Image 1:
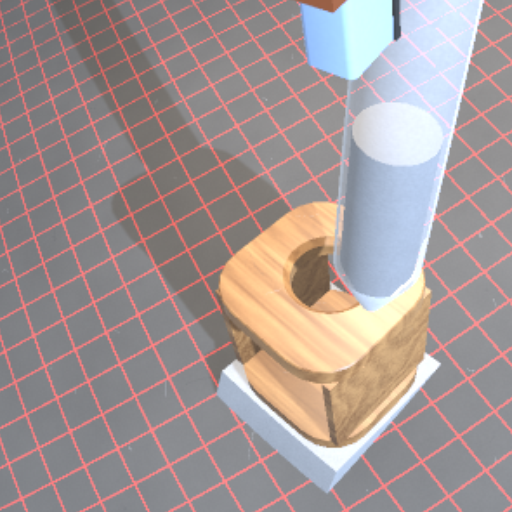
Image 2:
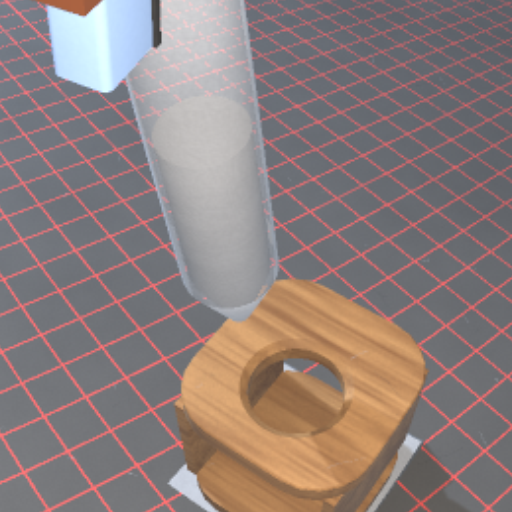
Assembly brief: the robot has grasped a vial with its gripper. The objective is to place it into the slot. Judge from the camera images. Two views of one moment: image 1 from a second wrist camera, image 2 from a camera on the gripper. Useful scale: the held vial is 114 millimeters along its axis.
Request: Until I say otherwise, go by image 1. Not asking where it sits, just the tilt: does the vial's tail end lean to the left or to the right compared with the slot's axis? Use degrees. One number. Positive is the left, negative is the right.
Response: -4.9
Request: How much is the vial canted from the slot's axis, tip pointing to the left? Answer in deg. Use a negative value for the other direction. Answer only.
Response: 4.9
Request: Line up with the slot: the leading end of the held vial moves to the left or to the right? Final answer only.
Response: left
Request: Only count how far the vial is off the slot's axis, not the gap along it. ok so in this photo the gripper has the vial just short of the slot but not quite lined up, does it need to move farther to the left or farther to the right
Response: farther to the left
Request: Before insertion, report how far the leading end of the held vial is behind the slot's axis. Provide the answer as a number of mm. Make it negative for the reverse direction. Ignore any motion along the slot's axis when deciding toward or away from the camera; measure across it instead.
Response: -16.8
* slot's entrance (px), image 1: [329, 273]
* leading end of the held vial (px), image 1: [371, 302]
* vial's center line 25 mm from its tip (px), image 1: [379, 246]
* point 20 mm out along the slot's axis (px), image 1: [326, 231]
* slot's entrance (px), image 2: [296, 386]
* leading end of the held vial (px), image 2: [239, 312]
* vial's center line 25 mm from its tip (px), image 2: [226, 252]
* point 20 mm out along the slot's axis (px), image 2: [299, 344]
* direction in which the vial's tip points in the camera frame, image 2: [0.13, 0.75, 0.65]
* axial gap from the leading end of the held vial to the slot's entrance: 10.3 mm
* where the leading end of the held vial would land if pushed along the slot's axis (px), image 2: [240, 334]
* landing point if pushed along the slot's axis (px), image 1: [371, 322]
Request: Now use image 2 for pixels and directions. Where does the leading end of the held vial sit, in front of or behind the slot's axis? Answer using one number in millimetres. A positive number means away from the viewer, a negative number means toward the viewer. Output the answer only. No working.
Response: 14.7
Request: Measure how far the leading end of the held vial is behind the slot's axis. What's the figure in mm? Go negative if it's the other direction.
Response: 14.7
